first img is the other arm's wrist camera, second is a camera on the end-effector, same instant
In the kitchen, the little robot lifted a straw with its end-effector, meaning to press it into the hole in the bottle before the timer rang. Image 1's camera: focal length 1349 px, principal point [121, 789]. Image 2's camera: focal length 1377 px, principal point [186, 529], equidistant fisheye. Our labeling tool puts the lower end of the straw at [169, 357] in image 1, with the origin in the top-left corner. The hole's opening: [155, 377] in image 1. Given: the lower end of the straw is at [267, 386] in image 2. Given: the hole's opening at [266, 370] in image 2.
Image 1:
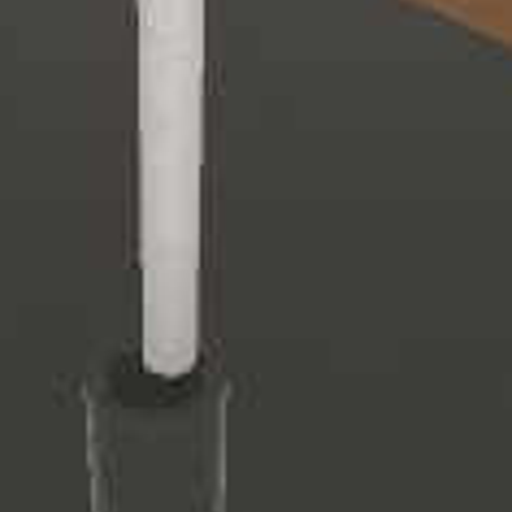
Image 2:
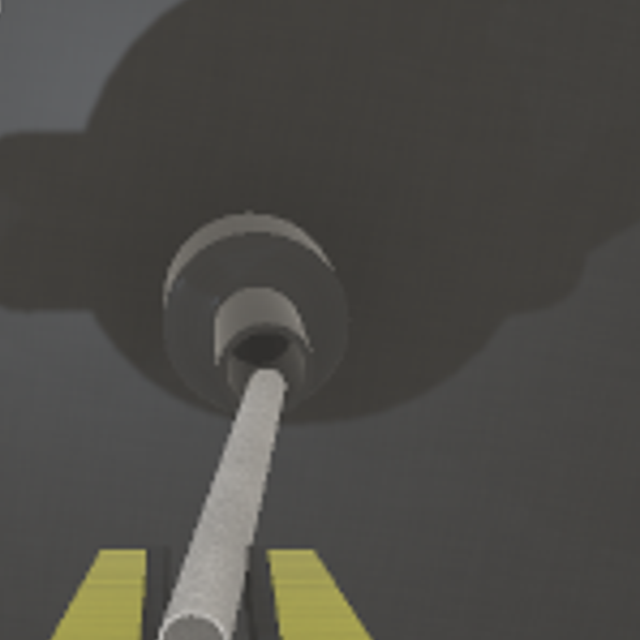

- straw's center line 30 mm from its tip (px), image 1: [170, 103]
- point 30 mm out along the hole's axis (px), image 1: [149, 107]
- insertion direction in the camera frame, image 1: [0.04, 0.66, 0.75]
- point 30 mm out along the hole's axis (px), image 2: [277, 422]
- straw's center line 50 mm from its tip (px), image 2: [247, 456]
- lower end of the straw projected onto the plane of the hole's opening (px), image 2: [266, 383]
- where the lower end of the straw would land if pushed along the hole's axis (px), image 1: [170, 370]
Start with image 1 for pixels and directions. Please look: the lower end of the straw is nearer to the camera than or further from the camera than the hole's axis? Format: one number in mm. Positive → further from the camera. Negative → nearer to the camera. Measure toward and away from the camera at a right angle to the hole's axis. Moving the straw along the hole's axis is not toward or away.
+1.5
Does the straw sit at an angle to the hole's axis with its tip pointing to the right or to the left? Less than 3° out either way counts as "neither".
neither
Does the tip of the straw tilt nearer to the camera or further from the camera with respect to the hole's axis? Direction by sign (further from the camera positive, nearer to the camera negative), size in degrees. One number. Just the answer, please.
+7.7
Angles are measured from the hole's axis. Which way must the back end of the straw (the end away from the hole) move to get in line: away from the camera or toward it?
Away from the camera
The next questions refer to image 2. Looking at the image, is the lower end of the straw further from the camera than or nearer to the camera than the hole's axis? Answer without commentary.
further
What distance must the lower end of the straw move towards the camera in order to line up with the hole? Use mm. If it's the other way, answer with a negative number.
+2.2
